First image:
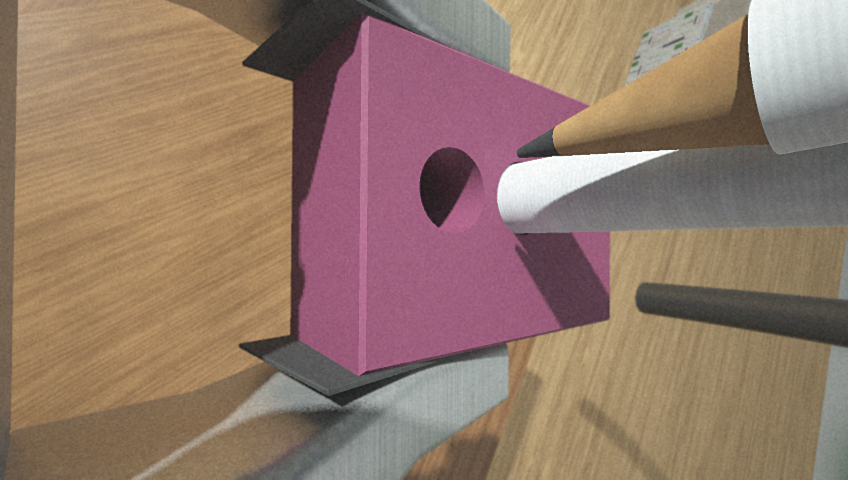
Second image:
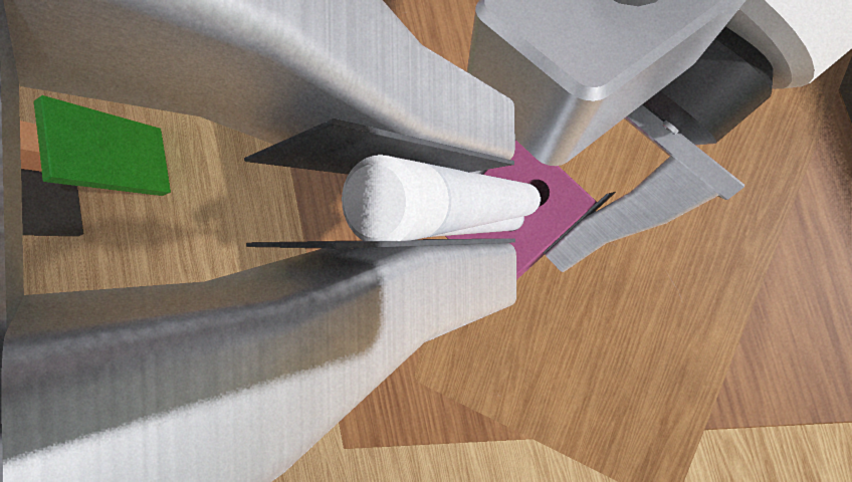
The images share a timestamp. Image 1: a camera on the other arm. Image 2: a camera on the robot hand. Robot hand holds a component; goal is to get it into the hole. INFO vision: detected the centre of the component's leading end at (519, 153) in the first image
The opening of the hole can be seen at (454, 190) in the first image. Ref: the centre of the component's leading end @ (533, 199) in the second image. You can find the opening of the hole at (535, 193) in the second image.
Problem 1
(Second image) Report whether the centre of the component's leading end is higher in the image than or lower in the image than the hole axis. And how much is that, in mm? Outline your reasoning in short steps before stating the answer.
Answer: Leading end at (533, 199), hole at (535, 193)
Gap along the axis ≈ 8.9 mm
Pushed straight in, it lands at (538, 200)
Its miss has a component of 7.7 px down in the image
Scale that way ≈ 2.78 px/mm
Offset = 7.7 / 2.78 = 2.8 mm
So: 2.8 mm lower

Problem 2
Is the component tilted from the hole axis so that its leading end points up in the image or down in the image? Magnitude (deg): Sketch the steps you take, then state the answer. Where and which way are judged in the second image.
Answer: Leading end at (533, 199)
50 mm back along its center line: (496, 199)
If it were straight, that would be at (489, 187)
The difference has a component of 12.2 px down in the image
At about 4.49 px/mm, that's 12.2 / 4.49 = 2.7 mm
Its rear end leans asin(2.7 / 50) = 3° that way, so its leading end points up in the image
So: 3° up

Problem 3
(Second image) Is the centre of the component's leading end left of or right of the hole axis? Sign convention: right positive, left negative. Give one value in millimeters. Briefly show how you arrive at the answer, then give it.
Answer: Leading end at (533, 199), hole at (535, 193)
Gap along the axis ≈ 8.9 mm
Pushed straight in, it lands at (538, 200)
Its miss has a component of 3.7 px right
Scale that way ≈ 2.83 px/mm
Offset = 3.7 / 2.83 = 1.3 mm
So: 1.3
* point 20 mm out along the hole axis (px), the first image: (626, 162)
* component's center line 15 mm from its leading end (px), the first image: (691, 101)
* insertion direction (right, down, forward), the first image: [-0.60, 0.00, 0.80]
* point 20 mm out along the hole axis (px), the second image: (522, 188)
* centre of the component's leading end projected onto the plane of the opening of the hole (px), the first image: (460, 167)

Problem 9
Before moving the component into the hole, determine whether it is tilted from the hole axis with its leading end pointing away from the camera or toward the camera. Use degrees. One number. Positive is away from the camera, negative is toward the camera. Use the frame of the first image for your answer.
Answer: -2
